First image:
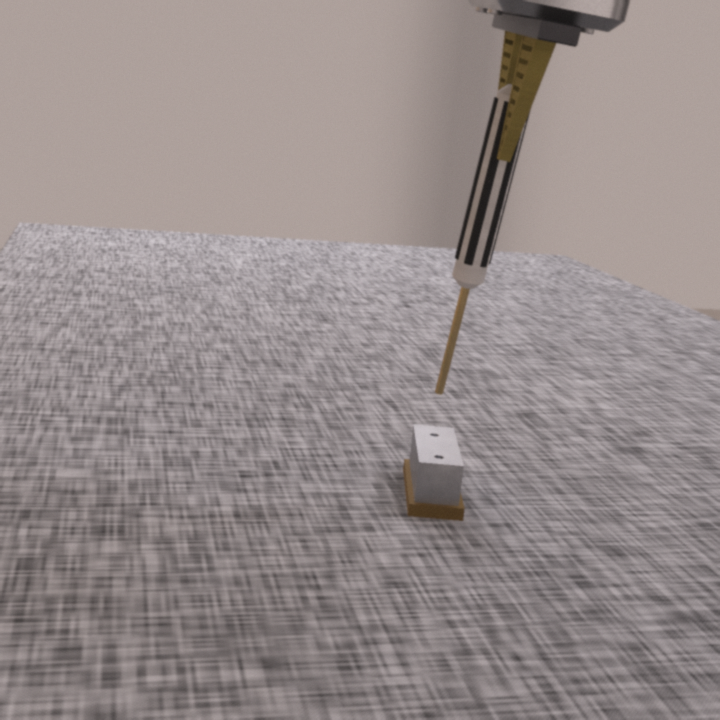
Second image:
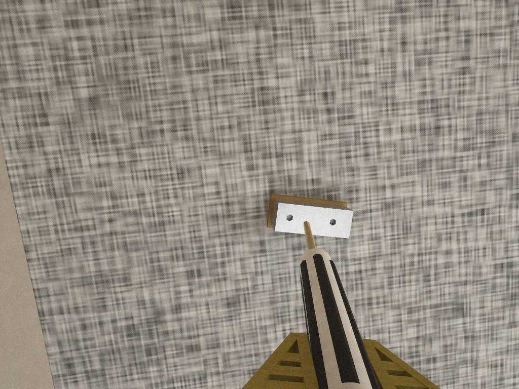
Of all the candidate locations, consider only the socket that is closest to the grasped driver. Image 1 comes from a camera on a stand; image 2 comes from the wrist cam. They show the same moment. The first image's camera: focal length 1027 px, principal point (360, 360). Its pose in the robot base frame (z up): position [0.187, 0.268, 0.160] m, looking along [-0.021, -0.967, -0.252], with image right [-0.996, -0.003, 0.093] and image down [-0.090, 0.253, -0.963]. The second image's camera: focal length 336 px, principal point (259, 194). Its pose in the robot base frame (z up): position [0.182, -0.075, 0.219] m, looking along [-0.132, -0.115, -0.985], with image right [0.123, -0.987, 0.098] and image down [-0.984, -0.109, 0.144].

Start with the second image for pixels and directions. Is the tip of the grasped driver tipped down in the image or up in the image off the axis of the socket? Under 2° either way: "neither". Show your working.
Tip at (306, 223)
50 mm back along its center line: (315, 264)
If it were straight, that would be at (336, 253)
The difference has a component of 10.8 px down in the image
At about 2.49 px/mm, that's 10.8 / 2.49 = 4.3 mm
Its rear end leans asin(4.3 / 50) = 5° that way, so its tip points up in the image
Answer: Up
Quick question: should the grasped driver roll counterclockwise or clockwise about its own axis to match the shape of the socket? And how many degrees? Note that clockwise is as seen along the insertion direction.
Can't tell exactly from this view: probably between 22° clockwise and 20° counterclockwise. I'd look again from closer, or from another side.
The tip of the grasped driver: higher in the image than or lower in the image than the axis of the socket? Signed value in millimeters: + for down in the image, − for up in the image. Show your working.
Tip at (306, 223), socket at (289, 217)
Gap along the axis ≈ 25.2 mm
Pushed straight in, it lands at (296, 214)
Its miss has a component of 3.5 px up in the image
Scale that way ≈ 1.62 px/mm
Offset = 3.5 / 1.62 = 2.2 mm
Answer: -2.2
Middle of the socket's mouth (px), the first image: (439, 456)
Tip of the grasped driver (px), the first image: (438, 393)
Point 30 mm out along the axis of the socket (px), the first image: (447, 384)
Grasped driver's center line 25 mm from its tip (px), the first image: (453, 335)
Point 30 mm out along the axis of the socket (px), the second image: (300, 230)
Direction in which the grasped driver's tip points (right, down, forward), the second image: [0.06, -0.23, 0.97]
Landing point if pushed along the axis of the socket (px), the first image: (431, 453)
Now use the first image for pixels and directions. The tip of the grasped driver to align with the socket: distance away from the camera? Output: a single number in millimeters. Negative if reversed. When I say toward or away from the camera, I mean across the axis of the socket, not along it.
-3.5
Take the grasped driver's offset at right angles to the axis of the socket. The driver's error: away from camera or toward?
Away from the camera.
